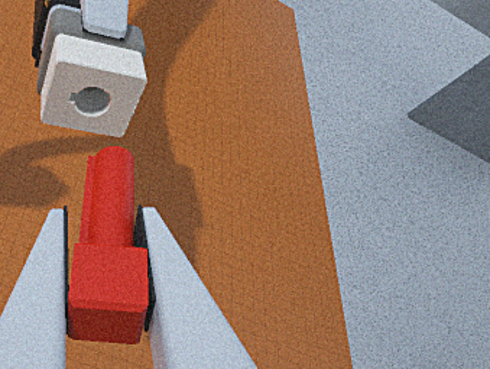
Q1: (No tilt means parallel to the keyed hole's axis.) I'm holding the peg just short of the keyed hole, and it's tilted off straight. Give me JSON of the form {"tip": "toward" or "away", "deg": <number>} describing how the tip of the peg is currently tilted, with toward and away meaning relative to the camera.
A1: {"tip": "away", "deg": 3}
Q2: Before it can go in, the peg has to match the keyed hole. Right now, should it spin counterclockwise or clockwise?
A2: clockwise
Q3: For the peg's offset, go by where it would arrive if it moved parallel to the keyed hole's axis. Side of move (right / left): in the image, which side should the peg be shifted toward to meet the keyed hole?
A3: Left
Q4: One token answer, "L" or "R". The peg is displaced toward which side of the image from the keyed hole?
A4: R
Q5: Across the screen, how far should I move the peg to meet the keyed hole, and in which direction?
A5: 4.4 mm to the left
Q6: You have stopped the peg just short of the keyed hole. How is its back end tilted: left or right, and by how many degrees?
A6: Left, 7°
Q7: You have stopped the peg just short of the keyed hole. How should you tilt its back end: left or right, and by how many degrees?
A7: Right, 7°
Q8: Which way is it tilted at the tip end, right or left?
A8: right
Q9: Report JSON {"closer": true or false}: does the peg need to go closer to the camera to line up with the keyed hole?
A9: {"closer": false}
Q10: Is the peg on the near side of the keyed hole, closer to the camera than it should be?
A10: Yes
